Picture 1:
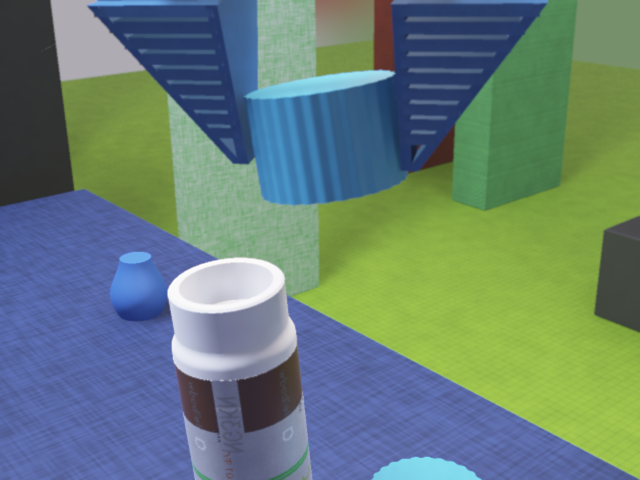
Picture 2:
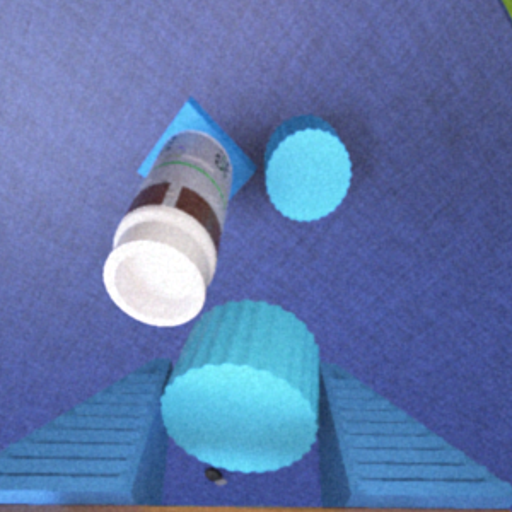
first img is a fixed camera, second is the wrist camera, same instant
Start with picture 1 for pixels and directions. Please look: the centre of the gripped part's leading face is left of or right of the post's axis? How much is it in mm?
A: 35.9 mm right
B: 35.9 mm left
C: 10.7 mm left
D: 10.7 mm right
A
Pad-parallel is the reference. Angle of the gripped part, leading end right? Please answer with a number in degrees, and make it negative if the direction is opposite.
8
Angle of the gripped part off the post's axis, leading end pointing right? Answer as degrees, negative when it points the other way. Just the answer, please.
3
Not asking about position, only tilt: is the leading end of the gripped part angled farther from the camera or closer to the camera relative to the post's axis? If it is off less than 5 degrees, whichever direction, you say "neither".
Closer
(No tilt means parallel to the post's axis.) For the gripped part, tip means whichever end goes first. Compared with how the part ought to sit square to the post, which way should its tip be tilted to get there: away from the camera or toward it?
Away from the camera
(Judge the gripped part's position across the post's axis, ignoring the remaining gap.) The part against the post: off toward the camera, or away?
toward the camera
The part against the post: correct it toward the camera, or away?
away
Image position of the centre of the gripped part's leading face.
(334, 184)
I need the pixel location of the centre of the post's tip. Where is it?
(226, 282)
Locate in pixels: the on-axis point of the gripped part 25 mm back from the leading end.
(321, 98)
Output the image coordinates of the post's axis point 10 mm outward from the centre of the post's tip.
(221, 253)
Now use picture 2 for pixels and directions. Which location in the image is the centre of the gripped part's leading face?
(253, 358)
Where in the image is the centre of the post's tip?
(155, 288)
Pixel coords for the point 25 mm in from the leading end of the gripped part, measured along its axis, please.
(240, 414)
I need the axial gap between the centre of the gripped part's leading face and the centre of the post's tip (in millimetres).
33.5 mm
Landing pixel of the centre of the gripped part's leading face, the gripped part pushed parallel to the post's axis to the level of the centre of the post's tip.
(257, 295)
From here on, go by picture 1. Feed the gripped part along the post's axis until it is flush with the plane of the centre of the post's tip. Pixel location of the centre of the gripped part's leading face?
(343, 287)
